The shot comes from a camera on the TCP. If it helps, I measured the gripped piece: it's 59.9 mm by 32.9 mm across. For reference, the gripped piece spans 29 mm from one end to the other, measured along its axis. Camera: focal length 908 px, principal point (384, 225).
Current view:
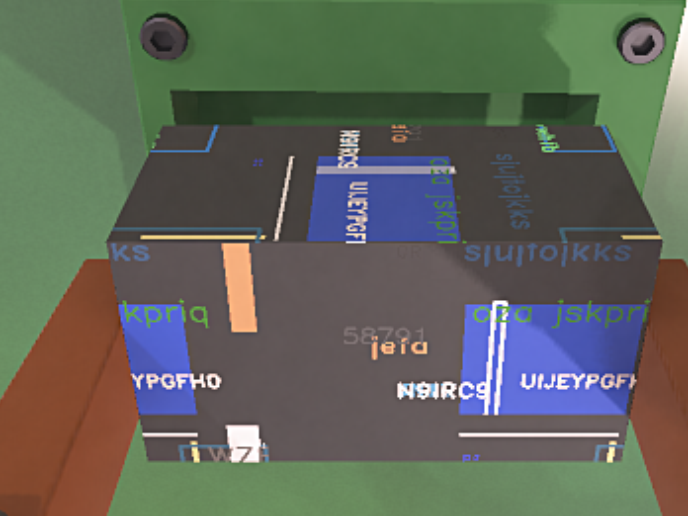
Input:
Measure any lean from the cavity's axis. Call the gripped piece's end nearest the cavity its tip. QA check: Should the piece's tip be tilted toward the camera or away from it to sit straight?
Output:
The tip should be tilted 6° toward the camera.

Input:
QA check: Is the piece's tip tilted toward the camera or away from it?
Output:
The tip is tilted 6° away from the camera.

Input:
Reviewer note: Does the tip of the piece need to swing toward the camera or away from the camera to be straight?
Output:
The tip needs to swing 6° toward the camera.
